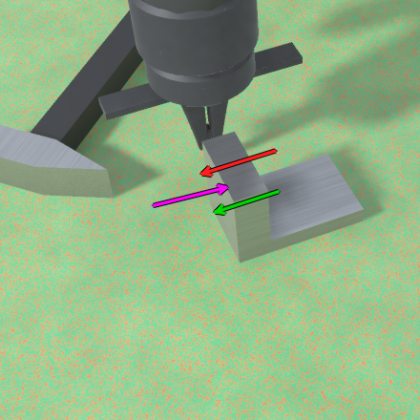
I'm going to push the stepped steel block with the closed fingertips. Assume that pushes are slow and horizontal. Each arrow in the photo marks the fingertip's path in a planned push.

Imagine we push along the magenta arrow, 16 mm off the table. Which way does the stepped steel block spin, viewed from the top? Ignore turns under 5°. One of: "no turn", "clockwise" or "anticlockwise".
clockwise

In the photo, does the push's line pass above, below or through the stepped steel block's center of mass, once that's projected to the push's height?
Above it

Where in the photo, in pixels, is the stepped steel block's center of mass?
(261, 198)

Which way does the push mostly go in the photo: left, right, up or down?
right

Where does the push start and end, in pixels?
From (153, 205) to (226, 187)
